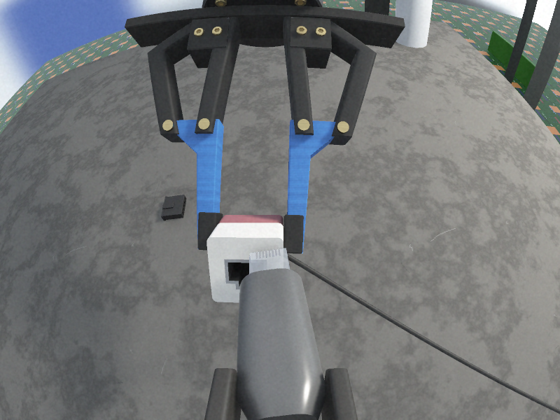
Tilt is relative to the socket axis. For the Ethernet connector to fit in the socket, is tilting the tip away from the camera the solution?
Yes
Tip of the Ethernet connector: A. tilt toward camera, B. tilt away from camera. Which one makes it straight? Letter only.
B
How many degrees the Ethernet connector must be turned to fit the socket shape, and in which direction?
6.7° clockwise
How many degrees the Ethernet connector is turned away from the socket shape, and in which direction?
6.7° counterclockwise
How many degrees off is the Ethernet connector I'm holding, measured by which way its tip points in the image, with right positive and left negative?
-6.6°
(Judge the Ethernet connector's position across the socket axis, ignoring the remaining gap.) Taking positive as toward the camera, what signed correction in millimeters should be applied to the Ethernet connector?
-7.1 mm
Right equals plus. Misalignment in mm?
6.7 mm
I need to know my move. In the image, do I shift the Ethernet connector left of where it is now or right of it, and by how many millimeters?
Left of it, 6.7 mm
